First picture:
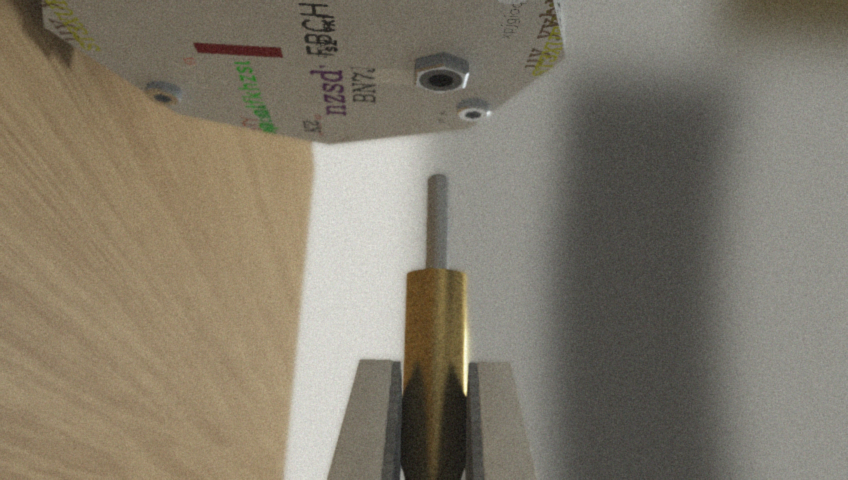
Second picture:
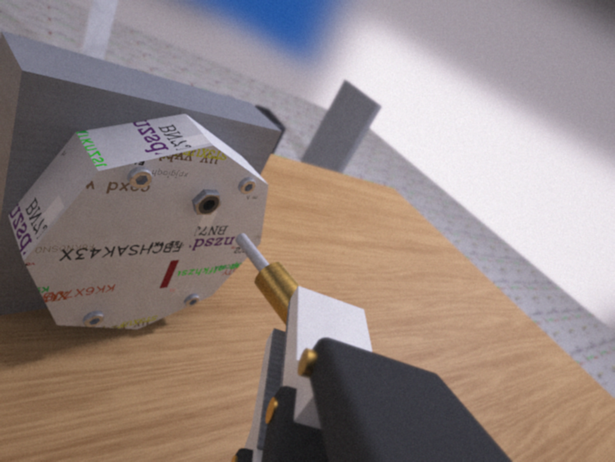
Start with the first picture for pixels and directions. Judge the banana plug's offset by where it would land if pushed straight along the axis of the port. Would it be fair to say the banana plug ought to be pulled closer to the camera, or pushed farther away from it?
pulled
